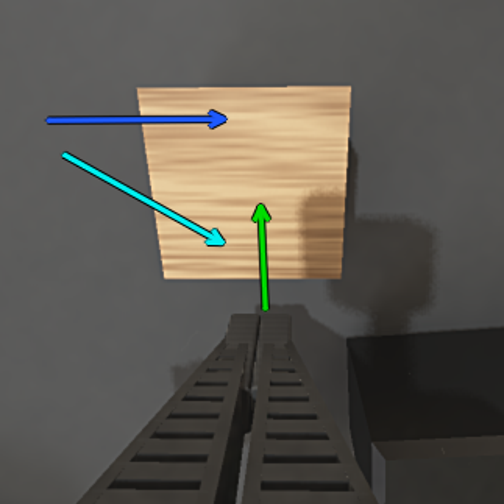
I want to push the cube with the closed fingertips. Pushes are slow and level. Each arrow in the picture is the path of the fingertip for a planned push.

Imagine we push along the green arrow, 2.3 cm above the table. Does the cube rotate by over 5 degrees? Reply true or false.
false
